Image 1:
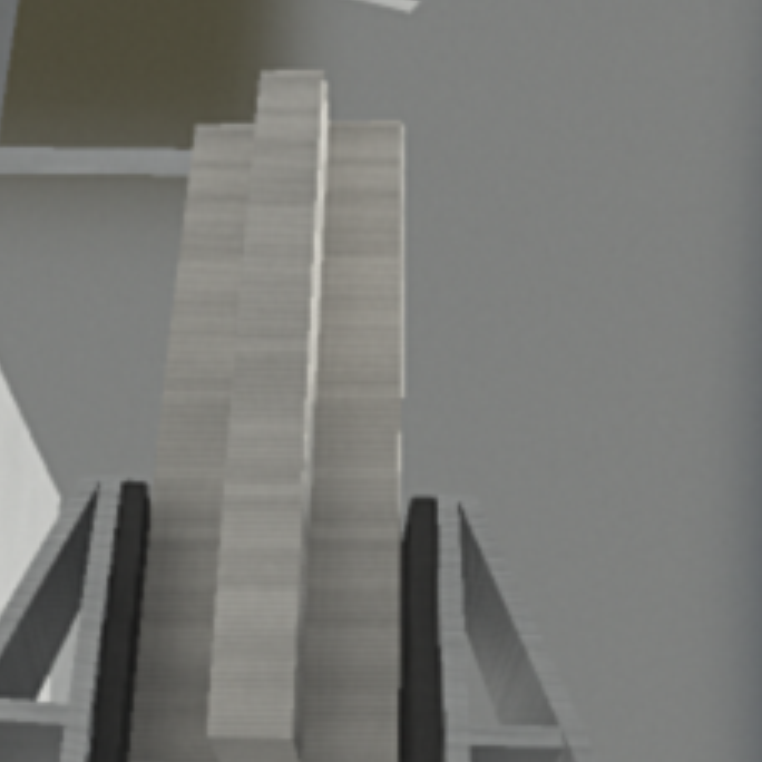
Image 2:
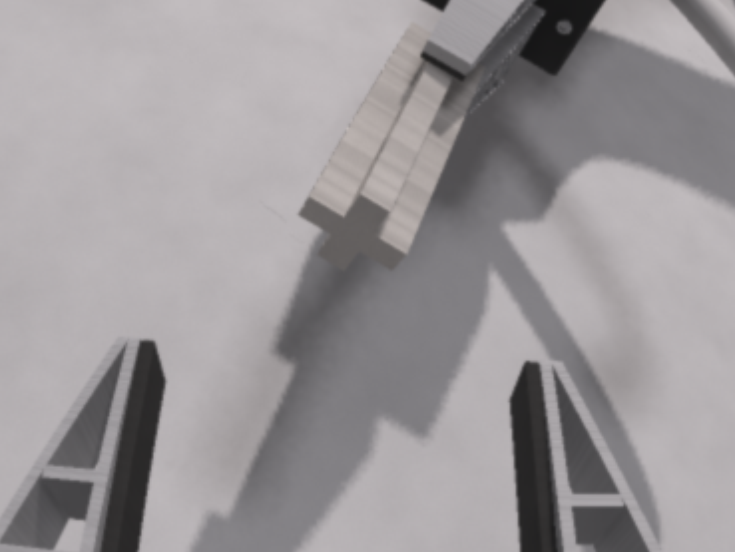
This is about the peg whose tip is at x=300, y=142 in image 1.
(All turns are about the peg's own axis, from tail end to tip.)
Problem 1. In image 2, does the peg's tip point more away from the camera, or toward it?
toward
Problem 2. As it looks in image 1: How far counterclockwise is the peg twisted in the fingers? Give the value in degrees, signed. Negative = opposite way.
7
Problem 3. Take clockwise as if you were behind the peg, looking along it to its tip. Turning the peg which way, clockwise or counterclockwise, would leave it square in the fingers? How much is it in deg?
clockwise, 7°
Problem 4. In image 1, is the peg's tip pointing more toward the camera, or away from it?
away
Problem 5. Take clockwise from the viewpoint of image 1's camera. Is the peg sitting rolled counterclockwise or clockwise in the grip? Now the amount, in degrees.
counterclockwise, 7°
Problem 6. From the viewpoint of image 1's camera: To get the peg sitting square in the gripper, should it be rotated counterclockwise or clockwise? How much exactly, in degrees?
clockwise, 7°
